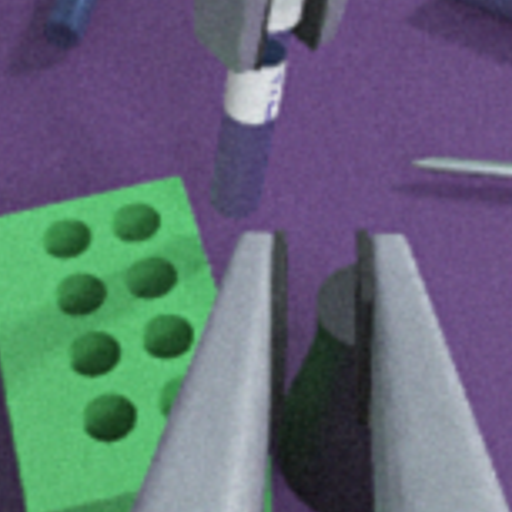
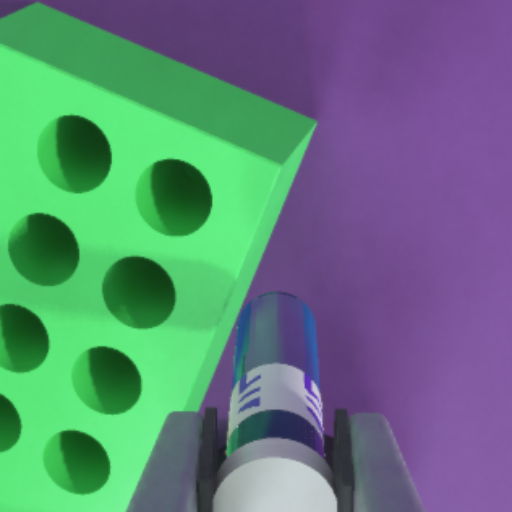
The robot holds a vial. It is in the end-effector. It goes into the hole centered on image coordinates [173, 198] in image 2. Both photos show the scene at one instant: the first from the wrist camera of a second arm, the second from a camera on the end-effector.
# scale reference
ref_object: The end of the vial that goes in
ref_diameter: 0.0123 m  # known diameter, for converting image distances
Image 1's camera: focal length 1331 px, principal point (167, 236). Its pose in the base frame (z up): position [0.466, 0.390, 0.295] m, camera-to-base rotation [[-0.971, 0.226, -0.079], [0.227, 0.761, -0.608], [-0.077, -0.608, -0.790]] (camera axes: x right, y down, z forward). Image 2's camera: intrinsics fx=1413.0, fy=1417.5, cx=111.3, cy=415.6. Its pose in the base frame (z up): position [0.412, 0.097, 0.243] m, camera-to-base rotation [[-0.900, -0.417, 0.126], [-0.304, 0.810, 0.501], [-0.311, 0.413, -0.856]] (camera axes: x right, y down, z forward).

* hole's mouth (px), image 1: (135, 222)
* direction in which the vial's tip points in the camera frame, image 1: [-0.08, 0.71, 0.70]

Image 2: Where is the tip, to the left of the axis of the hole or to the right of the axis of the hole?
right

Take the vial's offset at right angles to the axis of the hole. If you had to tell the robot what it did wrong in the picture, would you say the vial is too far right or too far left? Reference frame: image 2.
I'd say it's too far right.
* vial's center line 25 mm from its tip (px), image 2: (275, 389)

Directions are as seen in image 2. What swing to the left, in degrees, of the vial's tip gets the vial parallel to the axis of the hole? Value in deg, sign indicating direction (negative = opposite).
-12
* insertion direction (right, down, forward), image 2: [0.31, -0.41, 0.86]
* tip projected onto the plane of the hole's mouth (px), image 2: (289, 305)
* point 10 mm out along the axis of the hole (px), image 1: (131, 197)

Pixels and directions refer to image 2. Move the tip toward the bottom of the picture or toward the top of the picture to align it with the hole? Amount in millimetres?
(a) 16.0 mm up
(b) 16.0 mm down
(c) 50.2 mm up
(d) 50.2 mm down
a
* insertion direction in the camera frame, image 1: [0.08, 0.61, 0.79]

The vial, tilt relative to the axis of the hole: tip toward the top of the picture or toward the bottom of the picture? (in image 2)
down

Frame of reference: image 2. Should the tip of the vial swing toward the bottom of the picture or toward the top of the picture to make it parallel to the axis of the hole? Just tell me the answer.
up
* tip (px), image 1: (234, 203)
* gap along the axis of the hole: 9.9 mm
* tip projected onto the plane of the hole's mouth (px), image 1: (235, 227)
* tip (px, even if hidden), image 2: (276, 327)
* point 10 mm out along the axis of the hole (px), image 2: (155, 216)
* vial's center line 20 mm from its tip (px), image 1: (244, 141)

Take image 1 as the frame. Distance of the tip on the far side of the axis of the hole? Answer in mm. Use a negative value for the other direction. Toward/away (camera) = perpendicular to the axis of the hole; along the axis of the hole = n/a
-5.1

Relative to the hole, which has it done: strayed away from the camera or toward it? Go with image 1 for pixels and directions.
toward
